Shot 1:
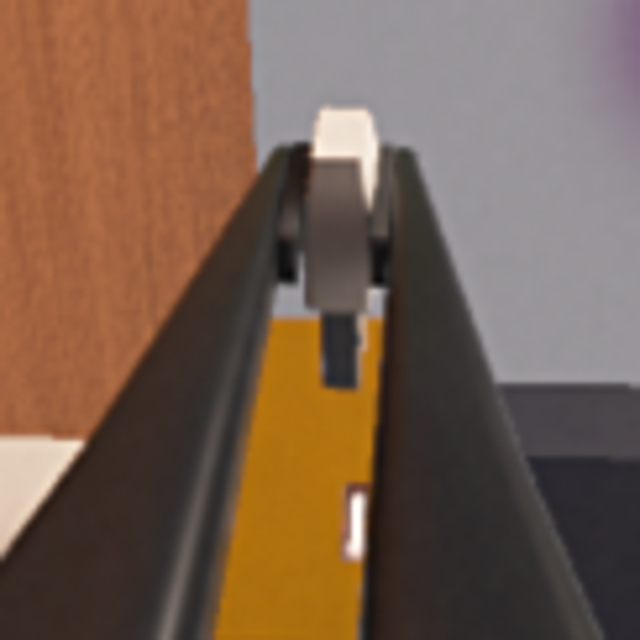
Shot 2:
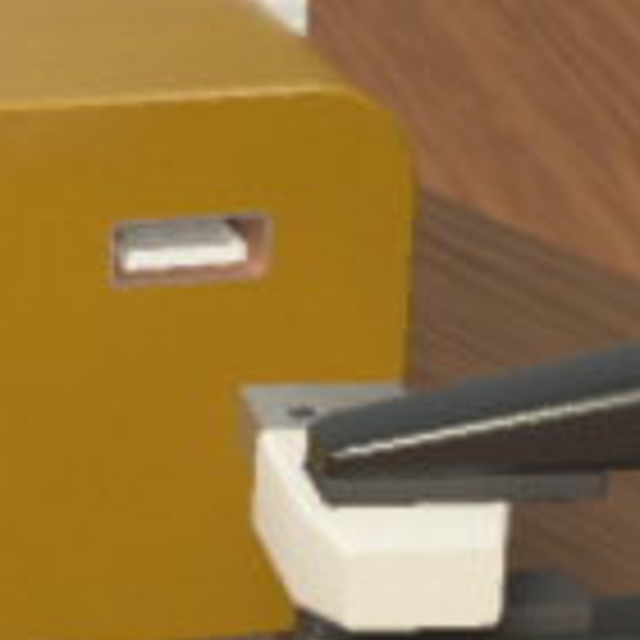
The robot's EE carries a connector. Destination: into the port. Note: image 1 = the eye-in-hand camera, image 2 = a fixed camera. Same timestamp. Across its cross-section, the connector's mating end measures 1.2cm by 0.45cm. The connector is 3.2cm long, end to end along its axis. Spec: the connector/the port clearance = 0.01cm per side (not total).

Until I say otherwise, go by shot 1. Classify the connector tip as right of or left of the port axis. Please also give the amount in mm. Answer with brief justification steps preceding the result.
Tip at (344, 358), port at (363, 520)
Gap along the axis ≈ 29.9 mm
Pushed straight in, it lands at (349, 520)
Its miss has a component of 13.6 px left
Scale that way ≈ 7.63 px/mm
Offset = 13.6 / 7.63 = 1.8 mm
So: left, 1.8 mm
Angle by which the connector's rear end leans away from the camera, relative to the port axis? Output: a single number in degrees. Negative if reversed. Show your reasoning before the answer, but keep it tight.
Tip at (344, 358)
30 mm back along its center line: (341, 145)
If it were straight, that would be at (337, 163)
The difference has a component of 19.8 px away from the camera
At about 5.62 px/mm, that's 19.8 / 5.62 = 3.5 mm
Its rear end leans asin(3.5 / 30) = 7° that way, so its tip points towards the camera
So: 7
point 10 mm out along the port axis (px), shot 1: (361, 469)
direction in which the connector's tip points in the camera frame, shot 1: [-0.01, 0.87, 0.49]
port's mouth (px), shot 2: (189, 249)
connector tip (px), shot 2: (317, 412)
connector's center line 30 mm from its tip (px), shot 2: (418, 579)
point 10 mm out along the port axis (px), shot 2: (230, 293)
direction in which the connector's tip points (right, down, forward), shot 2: [-0.22, -0.27, 0.94]
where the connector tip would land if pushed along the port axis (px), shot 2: (189, 270)
